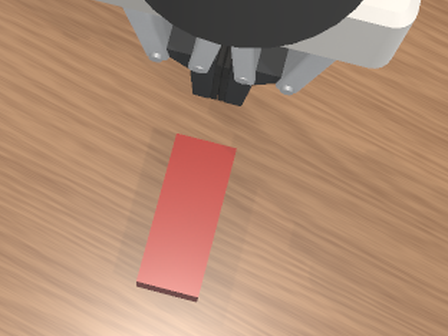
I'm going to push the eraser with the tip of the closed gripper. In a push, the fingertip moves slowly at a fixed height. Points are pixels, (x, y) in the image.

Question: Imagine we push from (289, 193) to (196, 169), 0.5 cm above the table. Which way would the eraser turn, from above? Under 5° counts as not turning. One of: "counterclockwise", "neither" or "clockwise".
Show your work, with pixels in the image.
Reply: In the image, it goes mostly left.
The center of mass is at (186, 217).
The push's line passes above the center of mass.
Pushing left, above the center of mass, turns it counterclockwise.
Answer: counterclockwise
